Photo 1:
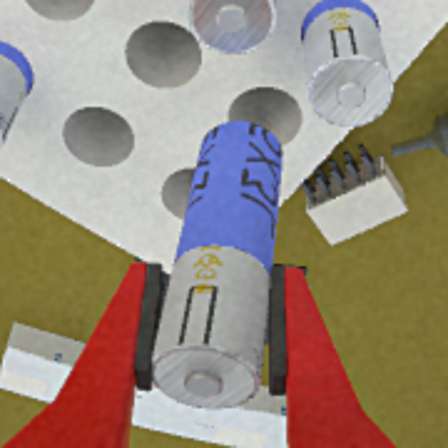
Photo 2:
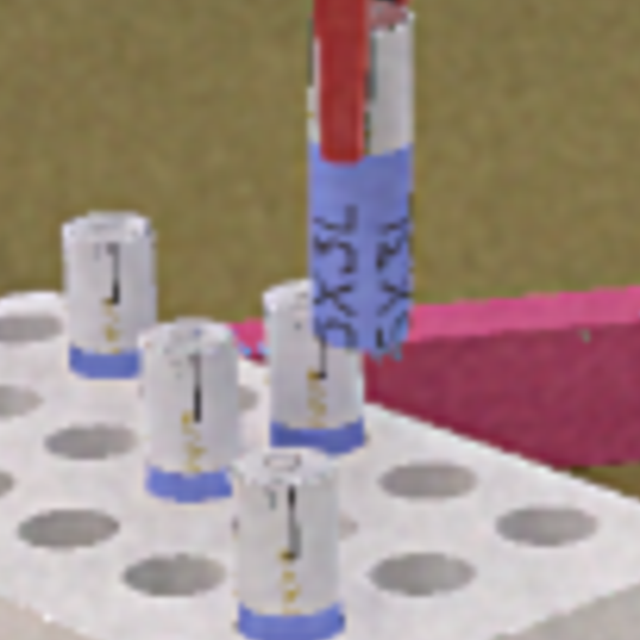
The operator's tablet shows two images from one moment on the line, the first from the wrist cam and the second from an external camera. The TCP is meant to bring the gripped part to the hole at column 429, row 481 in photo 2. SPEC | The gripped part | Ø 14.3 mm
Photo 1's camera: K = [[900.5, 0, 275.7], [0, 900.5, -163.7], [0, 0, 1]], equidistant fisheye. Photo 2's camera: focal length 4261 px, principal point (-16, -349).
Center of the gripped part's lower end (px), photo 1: (241, 152)
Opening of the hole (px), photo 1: (265, 118)
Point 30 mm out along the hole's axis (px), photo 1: (265, 209)
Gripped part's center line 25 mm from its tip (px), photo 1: (225, 252)
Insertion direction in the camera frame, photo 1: [-0.01, -0.24, 0.97]
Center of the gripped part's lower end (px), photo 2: (360, 331)
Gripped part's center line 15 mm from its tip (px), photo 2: (360, 237)
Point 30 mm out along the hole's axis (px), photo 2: (420, 288)
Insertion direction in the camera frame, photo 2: [0.06, 0.98, 0.18]
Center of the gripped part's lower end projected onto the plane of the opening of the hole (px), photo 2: (367, 488)
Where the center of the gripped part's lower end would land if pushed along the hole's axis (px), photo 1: (244, 83)
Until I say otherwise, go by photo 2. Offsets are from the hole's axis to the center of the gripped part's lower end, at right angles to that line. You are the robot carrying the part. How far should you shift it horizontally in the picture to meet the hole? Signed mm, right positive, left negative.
+9.0 mm
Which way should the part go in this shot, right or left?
It should go right.
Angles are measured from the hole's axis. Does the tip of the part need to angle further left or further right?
Further right
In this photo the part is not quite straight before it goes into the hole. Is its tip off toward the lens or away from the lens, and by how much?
Away from the lens, 5°
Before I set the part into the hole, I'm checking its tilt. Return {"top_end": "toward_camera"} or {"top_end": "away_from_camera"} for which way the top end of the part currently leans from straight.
{"top_end": "toward_camera"}
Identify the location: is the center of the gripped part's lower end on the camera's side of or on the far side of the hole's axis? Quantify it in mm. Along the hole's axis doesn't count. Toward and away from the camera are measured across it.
2.2 mm to the camera's side
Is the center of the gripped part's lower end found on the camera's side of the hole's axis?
Yes
